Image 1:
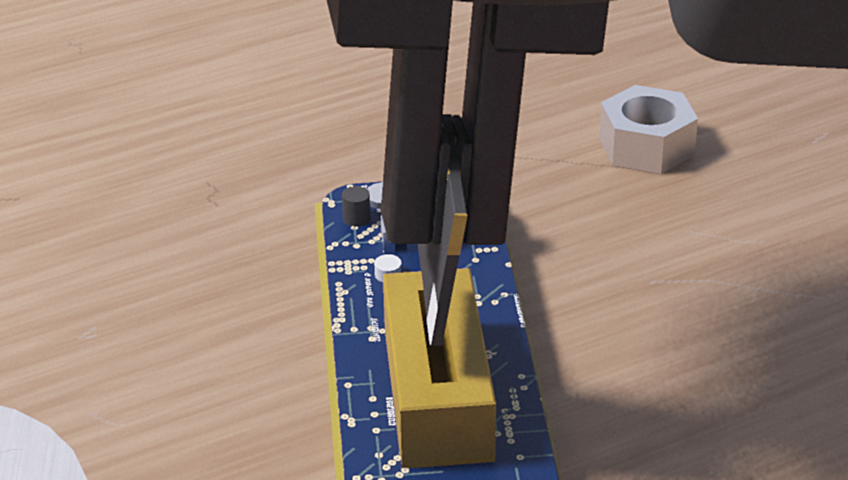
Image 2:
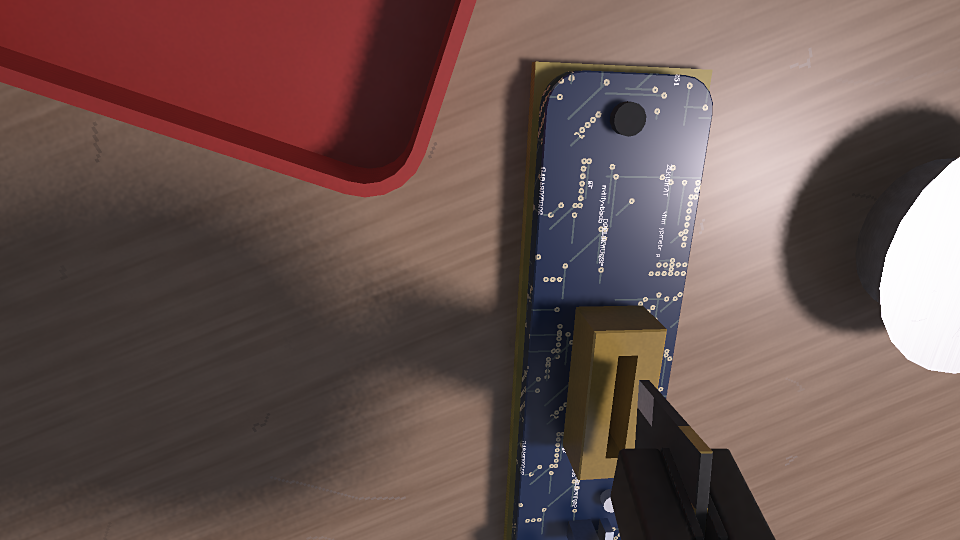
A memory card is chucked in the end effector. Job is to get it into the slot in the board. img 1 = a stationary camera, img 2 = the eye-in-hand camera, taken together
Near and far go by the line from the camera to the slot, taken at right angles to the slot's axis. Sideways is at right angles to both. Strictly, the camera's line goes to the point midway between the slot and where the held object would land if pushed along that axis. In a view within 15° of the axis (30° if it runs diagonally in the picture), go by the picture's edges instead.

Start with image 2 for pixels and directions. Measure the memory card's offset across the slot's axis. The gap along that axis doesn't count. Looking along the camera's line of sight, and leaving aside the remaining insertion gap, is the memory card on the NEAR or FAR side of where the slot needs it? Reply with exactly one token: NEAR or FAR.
FAR
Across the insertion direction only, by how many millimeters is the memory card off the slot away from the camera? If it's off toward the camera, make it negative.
+1.3 mm
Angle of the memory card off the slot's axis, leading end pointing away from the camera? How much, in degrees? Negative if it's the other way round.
+12
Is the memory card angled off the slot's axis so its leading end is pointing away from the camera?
yes
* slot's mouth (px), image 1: [436, 334]
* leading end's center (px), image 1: [429, 294]
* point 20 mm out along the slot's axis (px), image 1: [435, 244]
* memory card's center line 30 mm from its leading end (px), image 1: [451, 171]
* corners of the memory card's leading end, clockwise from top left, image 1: [417, 245], [429, 245], [442, 346], [430, 346]
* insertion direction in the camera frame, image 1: [0.01, 0.81, 0.59]
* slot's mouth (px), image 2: [621, 408]
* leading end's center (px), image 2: [640, 433]
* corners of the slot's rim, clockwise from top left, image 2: [618, 356], [638, 355], [623, 457], [605, 458]
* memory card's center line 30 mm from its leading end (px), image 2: [695, 516]
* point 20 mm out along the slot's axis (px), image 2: [658, 465]
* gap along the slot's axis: 8.5 mm
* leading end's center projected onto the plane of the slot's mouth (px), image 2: [625, 411]
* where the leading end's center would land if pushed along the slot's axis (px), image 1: [430, 331]
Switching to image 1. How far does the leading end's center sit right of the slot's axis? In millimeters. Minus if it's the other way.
-1.2
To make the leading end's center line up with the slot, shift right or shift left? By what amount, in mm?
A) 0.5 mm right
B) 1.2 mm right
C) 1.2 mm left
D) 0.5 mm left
B
